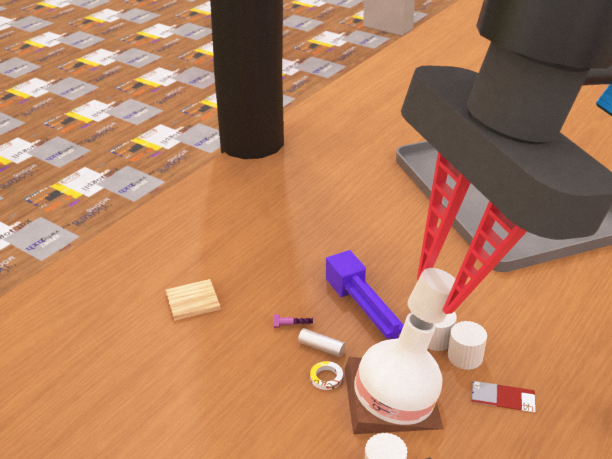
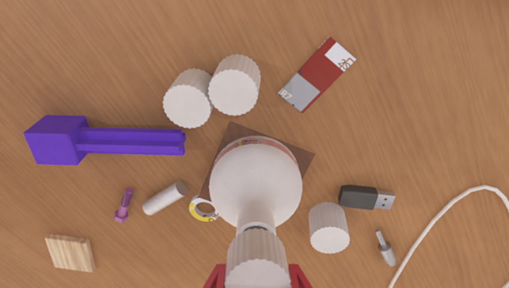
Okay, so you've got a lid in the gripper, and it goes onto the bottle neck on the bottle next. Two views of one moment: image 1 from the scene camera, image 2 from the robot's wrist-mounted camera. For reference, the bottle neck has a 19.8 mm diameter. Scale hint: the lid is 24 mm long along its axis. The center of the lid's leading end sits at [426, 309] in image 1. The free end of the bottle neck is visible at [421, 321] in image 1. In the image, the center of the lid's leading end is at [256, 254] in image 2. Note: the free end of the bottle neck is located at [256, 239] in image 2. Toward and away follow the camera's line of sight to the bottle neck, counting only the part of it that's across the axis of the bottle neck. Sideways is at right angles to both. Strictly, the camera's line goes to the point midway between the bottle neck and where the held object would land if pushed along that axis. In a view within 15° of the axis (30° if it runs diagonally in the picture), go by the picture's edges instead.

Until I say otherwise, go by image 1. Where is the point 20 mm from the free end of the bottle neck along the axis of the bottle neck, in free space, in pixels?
[430, 298]
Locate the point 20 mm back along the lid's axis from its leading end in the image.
[438, 286]
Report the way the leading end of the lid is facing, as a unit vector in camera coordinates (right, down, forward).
[-0.31, 0.79, 0.53]
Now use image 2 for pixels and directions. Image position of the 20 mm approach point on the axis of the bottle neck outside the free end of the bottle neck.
[256, 268]
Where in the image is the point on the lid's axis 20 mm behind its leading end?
[257, 282]
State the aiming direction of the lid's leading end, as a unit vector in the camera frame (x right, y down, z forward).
[-0.02, -0.24, 0.97]
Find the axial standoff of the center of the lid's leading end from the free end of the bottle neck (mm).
11 mm
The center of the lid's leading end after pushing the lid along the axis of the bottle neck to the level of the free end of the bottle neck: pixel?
[256, 239]
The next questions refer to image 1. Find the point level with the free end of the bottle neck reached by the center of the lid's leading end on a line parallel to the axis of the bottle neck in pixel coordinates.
[421, 321]
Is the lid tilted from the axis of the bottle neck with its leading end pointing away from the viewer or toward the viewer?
toward
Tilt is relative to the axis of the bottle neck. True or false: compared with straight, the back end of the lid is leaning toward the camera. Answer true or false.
false
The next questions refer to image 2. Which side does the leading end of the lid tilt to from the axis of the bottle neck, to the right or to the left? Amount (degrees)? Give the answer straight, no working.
left, 1.3 deg
